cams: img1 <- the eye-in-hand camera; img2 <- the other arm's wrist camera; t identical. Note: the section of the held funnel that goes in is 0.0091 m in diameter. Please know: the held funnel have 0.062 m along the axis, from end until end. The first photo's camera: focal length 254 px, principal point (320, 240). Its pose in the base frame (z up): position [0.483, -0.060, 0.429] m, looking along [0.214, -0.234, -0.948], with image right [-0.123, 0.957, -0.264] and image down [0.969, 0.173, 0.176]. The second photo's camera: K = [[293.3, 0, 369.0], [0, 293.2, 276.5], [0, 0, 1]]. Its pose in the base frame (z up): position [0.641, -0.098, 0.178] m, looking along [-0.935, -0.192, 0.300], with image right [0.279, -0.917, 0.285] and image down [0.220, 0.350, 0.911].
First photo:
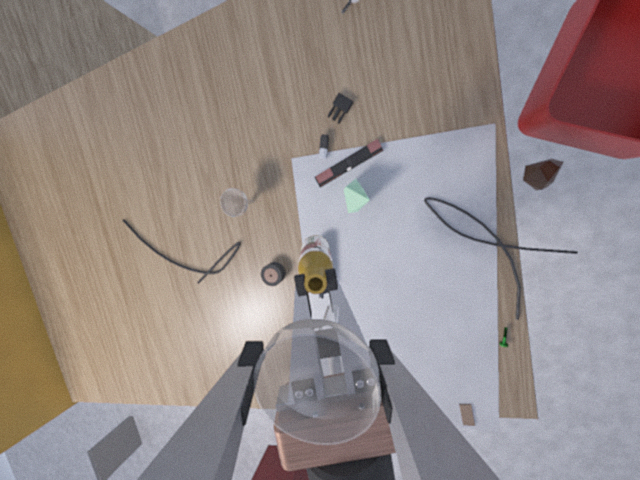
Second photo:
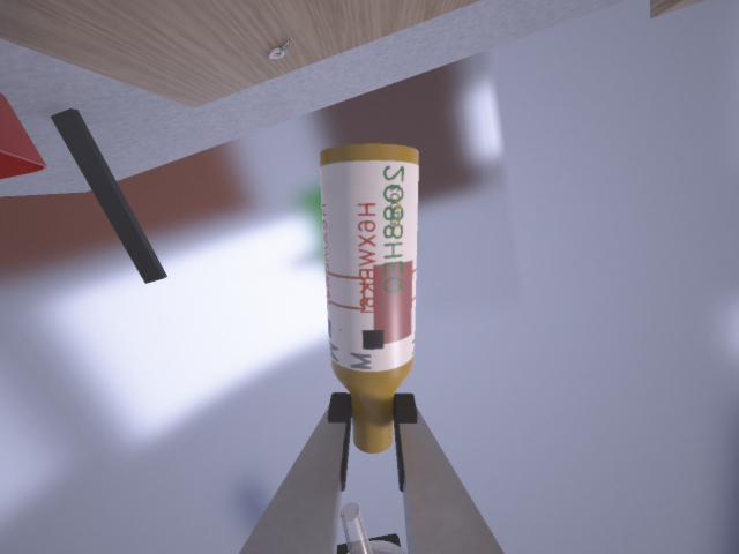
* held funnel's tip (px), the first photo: (332, 309)
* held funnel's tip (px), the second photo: (349, 511)
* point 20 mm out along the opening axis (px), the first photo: (315, 296)
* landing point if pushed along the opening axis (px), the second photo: (347, 449)
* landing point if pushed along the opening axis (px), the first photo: (329, 289)

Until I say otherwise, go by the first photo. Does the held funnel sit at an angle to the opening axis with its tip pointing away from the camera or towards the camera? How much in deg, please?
away, 1 deg
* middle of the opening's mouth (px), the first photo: (315, 284)

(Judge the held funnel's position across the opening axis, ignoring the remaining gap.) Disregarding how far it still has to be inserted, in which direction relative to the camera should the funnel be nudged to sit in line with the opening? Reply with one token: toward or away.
toward
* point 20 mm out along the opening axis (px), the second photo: (373, 479)
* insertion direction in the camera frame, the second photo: [-0.01, -0.97, -0.23]
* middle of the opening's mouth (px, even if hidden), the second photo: (372, 437)
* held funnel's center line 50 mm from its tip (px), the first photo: (319, 368)
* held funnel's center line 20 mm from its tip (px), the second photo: (359, 548)

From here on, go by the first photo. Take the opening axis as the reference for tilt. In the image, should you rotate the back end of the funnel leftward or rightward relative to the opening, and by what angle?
Rightward, 10°

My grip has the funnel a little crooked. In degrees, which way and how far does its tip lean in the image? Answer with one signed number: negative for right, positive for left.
-10°
